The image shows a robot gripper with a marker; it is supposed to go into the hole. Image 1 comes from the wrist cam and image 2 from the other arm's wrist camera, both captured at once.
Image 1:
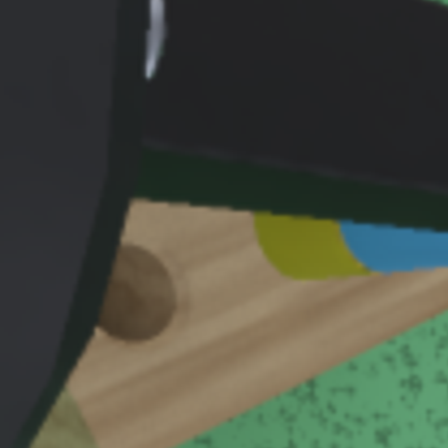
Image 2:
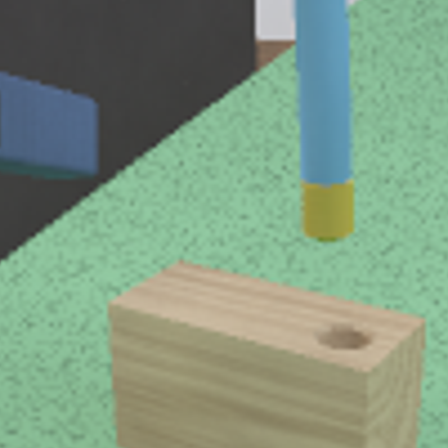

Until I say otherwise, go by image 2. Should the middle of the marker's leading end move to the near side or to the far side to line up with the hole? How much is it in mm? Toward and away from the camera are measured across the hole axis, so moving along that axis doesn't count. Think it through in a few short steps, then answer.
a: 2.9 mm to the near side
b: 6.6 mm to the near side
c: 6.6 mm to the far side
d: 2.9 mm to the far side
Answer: Image 2: leading end at [328, 234], hole at [344, 335]
Image 1: leading end at [291, 232], hole at [135, 292]
Let g be the gap along the axis, d the offset away from image 2's camera, and s the offset to the right in image 2
s ≈ -4.3 mm
In image 2 it looks 22.5 mm out along the axis: 0.9 g + 0.44 d = 22.5
In image 1 it looks -5.0 mm across the axis (down is positive): 0.75 d + 0.66 s = -5.0
Solving: g = 26.4 mm, d = -2.9 mm
Answer: d

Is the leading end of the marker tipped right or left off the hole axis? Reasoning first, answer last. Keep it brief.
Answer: Leading end at [328, 234]
30 mm back along its center line: [324, 102]
If it were straight, that would be at [329, 103]
The difference has a component of 5.4 px left
At about 4.65 px/mm, that's 5.4 / 4.65 = 1.2 mm
Its back end leans asin(1.2 / 30) = 2° that way, so its leading end points right
Answer: right

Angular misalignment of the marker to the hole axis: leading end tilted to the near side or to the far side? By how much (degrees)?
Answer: 2° to the near side

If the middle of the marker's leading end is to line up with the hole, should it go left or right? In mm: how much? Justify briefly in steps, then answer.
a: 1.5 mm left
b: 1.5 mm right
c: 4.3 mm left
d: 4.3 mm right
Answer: Leading end at [328, 234], hole at [344, 335]
Gap along the axis ≈ 26.4 mm
Pushed straight in, it lands at [325, 340]
Its miss has a component of 18.4 px left
Scale that way ≈ 4.27 px/mm
Offset = 18.4 / 4.27 = 4.3 mm
Answer: d
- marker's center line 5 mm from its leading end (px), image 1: [323, 228]
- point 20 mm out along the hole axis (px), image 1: [251, 280]
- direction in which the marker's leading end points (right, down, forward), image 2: [0.08, 0.92, 0.38]
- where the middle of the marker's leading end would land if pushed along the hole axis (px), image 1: [136, 249]
